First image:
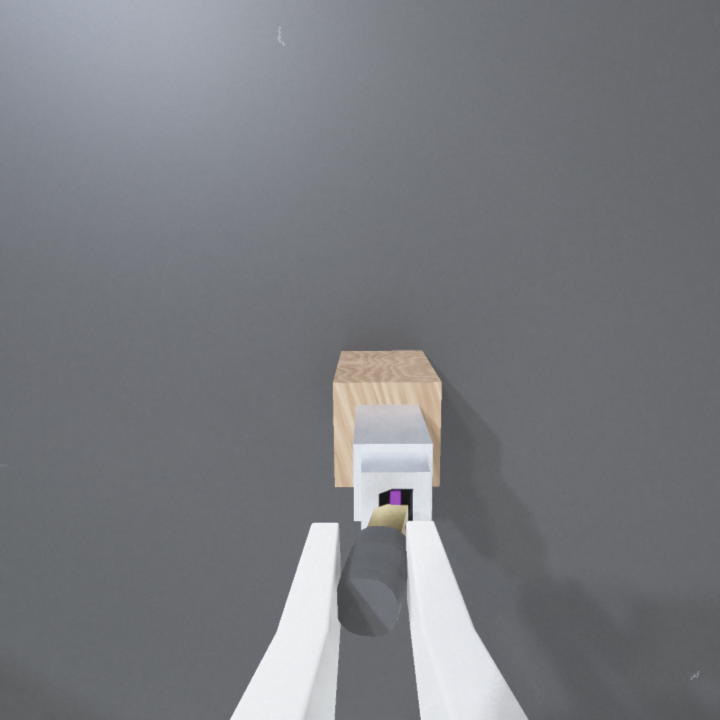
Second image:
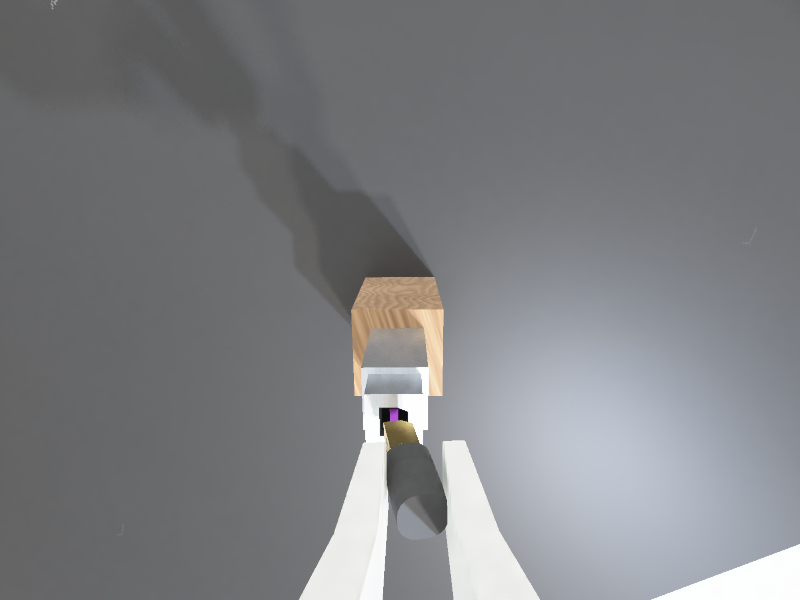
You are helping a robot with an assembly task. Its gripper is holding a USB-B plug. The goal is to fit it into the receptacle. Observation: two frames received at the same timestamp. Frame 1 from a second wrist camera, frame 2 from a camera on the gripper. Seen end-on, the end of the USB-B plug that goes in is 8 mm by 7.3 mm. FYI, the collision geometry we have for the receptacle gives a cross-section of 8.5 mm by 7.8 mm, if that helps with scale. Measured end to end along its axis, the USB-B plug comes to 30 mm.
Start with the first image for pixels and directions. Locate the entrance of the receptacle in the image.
(395, 506)
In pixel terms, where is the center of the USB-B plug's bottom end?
(391, 521)
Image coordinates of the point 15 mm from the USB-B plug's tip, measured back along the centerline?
(380, 559)
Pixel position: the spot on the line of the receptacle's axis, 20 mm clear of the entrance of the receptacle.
(401, 553)
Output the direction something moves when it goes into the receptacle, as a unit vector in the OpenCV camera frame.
[0.01, -0.18, 0.98]
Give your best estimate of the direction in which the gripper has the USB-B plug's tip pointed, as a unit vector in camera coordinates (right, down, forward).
[0.19, -0.17, 0.97]
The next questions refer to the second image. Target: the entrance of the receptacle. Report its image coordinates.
(393, 421)
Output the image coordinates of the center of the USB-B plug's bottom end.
(398, 434)
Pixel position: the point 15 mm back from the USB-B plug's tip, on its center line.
(409, 470)
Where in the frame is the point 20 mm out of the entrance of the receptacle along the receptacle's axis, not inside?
(391, 466)
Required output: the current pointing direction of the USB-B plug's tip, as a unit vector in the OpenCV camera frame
[-0.17, -0.26, 0.95]
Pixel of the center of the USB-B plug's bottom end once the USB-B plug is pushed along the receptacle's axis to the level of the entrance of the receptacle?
(398, 420)
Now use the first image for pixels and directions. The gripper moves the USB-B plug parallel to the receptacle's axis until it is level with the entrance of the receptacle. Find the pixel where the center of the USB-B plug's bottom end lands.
(389, 507)
